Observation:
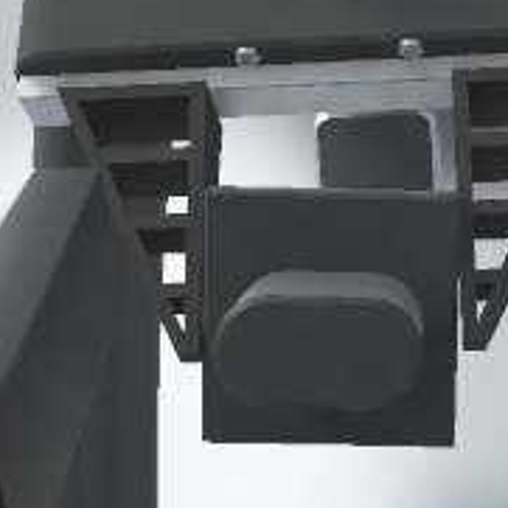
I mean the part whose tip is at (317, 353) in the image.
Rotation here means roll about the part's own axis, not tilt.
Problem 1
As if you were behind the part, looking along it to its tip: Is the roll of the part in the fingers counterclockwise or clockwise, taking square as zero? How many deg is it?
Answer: 4° counterclockwise
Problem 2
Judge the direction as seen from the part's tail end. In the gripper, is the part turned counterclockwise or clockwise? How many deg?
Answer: 4° counterclockwise
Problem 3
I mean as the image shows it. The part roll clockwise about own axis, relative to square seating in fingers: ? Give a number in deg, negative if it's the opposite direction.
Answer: 4
